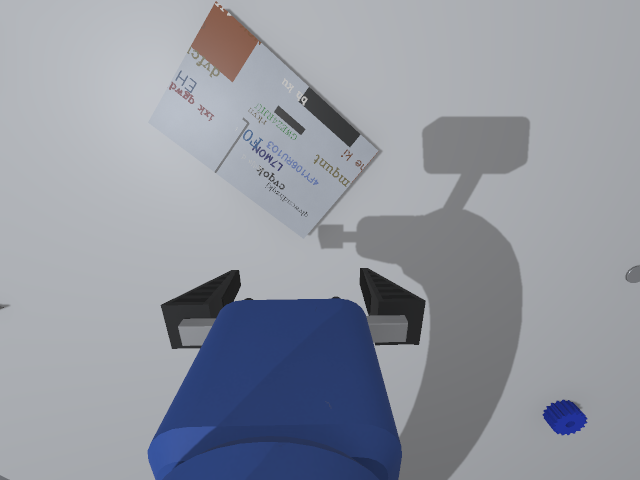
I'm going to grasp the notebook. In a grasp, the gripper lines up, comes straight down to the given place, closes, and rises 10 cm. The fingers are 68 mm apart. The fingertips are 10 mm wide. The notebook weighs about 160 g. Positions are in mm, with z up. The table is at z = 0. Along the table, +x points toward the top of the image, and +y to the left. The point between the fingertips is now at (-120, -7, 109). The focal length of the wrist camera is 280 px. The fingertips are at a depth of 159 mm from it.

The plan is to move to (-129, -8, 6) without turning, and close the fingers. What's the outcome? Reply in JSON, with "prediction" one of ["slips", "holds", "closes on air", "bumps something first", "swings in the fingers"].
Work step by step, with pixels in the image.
Open fingertips: (269, 231) and (343, 230)
Their height above the table: 6 mm
Way in: clear.
The fingers overlap it by 8 mm from their tips.
They meet a corner or a slope.
That's too steep for friction to hold.
Answer: {"prediction": "slips"}

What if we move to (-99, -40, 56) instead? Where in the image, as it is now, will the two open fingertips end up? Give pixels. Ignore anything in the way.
(300, 216) and (395, 214)

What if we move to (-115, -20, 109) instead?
(261, 270) and (382, 268)

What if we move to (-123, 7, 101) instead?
(219, 275) and (332, 273)

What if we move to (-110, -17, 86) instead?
(262, 245) and (369, 244)
